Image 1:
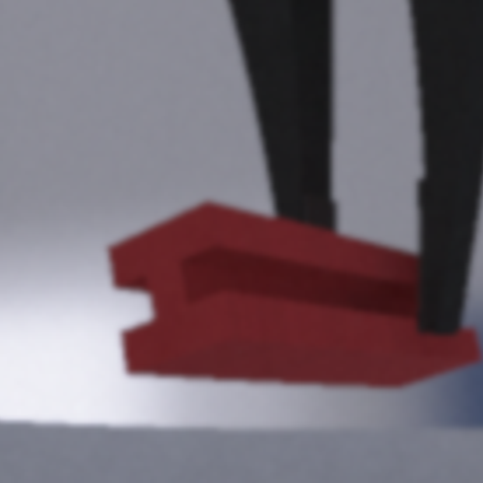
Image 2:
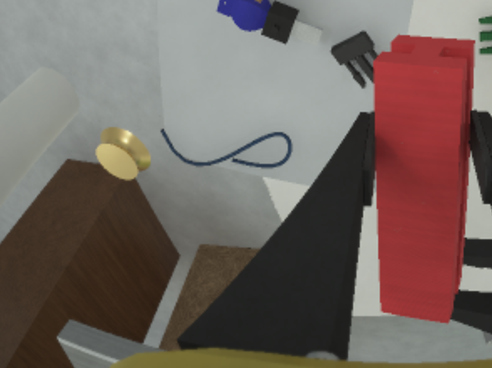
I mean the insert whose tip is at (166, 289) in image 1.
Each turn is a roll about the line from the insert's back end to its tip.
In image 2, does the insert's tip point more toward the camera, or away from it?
away

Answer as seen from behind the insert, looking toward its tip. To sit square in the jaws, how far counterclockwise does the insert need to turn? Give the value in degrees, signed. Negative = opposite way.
15
